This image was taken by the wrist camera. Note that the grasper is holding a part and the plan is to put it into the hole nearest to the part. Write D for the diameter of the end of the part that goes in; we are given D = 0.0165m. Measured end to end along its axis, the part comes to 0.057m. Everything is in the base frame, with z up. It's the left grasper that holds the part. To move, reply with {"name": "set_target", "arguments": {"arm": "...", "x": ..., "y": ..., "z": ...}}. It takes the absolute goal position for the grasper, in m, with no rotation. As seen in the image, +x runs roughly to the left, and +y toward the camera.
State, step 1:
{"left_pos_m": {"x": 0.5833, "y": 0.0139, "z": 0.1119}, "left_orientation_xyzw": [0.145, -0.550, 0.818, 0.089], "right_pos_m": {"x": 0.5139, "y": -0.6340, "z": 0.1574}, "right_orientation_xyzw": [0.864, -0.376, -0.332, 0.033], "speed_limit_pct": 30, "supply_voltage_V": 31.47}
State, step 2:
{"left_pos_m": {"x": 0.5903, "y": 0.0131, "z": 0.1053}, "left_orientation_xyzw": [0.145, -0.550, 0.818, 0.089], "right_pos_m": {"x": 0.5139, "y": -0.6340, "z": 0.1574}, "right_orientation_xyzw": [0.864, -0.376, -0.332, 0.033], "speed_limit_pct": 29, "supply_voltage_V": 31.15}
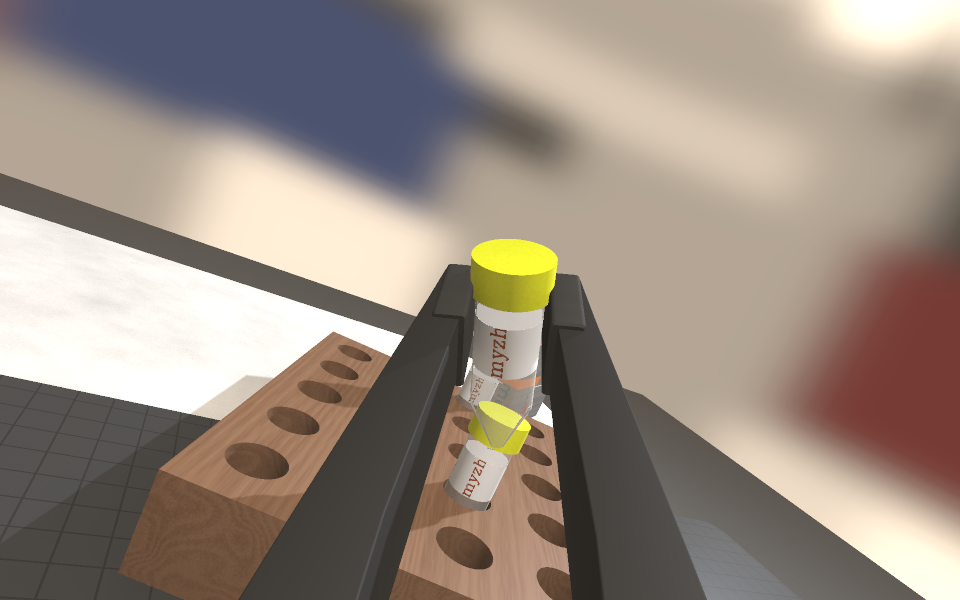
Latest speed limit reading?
29%

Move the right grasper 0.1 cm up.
{"name": "set_target", "arguments": {"arm": "right", "x": 0.5139, "y": -0.6340, "z": 0.1584}}

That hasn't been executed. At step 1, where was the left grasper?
{"x": 0.5833, "y": 0.0139, "z": 0.1119}

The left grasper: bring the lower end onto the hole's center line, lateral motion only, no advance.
{"name": "set_target", "arguments": {"arm": "left", "x": 0.5849, "y": 0.0061, "z": 0.1053}}
